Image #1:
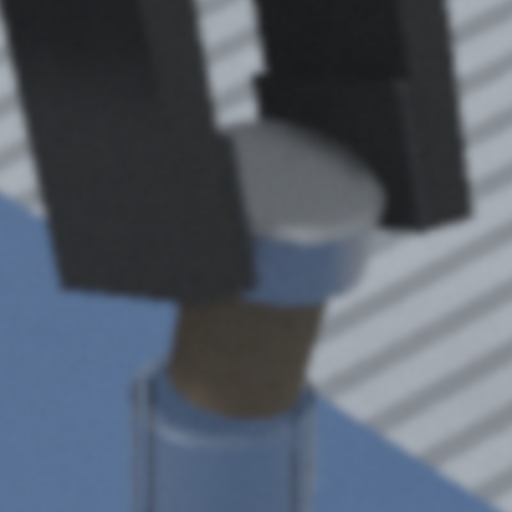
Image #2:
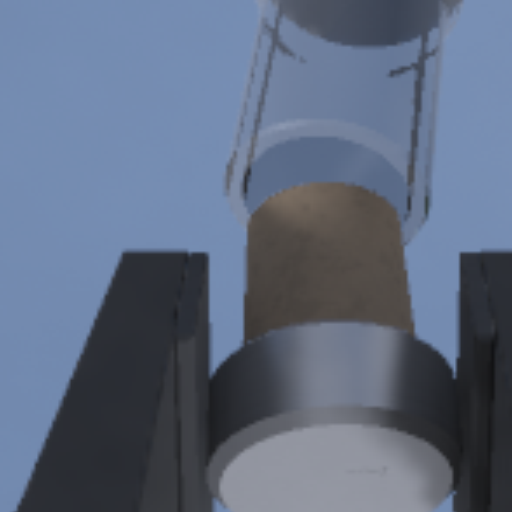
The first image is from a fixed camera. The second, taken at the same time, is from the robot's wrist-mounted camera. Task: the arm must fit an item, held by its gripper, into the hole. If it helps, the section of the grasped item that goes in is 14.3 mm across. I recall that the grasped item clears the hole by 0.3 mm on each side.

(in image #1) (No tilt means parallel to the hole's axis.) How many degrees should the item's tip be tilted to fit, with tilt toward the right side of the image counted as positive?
11°
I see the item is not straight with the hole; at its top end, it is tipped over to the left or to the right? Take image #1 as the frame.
It is tipped to the right.
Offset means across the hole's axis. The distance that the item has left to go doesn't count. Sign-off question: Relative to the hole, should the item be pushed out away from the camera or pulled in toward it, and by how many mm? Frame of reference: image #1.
Out away from the camera, 1.3 mm
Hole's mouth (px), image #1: (222, 390)
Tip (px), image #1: (233, 379)
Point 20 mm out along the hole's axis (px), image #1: (224, 221)
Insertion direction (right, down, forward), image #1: [-0.01, 0.83, 0.55]
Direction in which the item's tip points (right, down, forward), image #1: [-0.19, 0.82, 0.54]
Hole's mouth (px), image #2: (326, 198)
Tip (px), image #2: (323, 230)
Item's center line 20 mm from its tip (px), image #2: (334, 434)
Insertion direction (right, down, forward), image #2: [0.11, -0.66, 0.74]
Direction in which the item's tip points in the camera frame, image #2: [-0.04, -0.75, 0.67]
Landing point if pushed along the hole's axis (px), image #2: (326, 211)
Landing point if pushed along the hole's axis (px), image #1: (233, 398)
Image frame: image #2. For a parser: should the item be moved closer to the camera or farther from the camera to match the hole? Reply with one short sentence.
It should be moved closer to the camera.
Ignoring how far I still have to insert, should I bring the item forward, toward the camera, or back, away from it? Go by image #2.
I should bring it forward.
